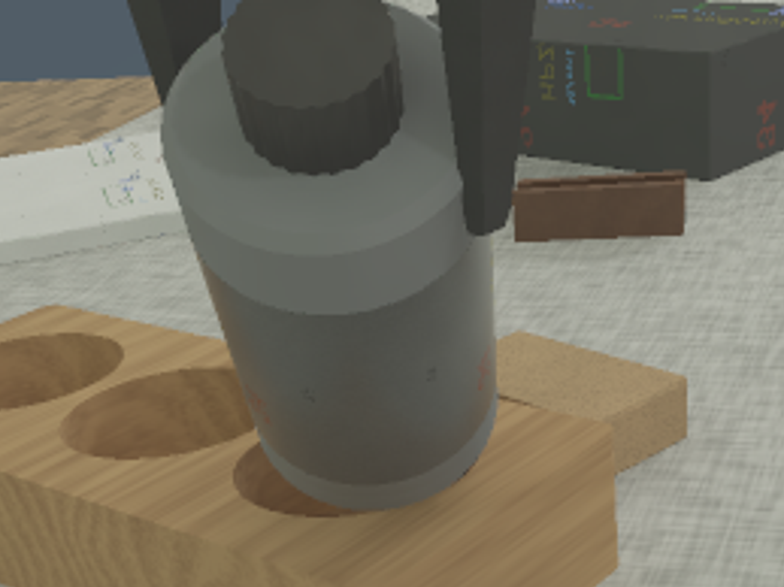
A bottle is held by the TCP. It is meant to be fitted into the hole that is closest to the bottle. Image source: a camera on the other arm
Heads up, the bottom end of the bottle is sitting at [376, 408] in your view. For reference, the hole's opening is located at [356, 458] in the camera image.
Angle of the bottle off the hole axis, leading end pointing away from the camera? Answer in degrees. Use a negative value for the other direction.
35
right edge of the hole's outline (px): [479, 441]
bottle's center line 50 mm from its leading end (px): [343, 228]
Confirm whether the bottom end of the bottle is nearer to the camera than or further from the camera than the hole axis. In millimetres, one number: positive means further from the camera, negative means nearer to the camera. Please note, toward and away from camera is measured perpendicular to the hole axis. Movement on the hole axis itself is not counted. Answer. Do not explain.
-5.4
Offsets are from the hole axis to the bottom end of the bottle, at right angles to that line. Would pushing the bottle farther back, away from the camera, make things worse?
No
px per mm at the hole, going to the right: 5.2
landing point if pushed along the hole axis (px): [385, 466]
